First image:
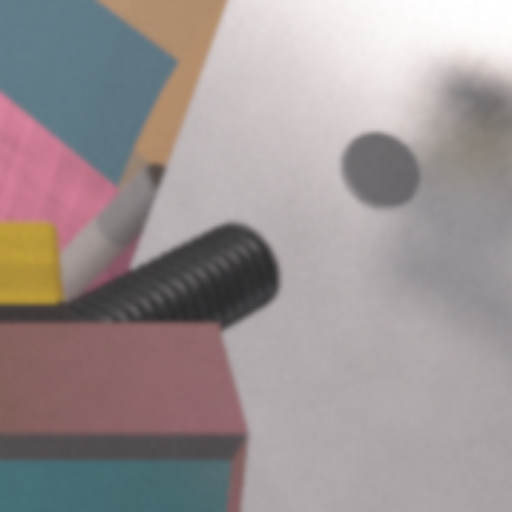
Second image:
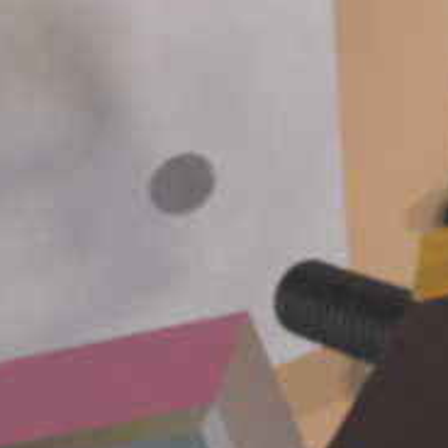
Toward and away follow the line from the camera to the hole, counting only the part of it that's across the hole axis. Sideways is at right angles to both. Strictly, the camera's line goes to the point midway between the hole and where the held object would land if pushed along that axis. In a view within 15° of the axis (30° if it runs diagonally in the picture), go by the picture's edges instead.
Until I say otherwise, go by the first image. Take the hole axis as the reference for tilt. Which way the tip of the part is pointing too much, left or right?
It points too much to the right.

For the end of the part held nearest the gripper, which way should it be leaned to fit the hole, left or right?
right

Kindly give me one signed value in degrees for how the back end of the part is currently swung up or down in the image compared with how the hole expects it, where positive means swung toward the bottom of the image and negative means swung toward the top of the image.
+6.3°

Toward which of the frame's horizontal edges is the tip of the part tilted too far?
Toward the top edge
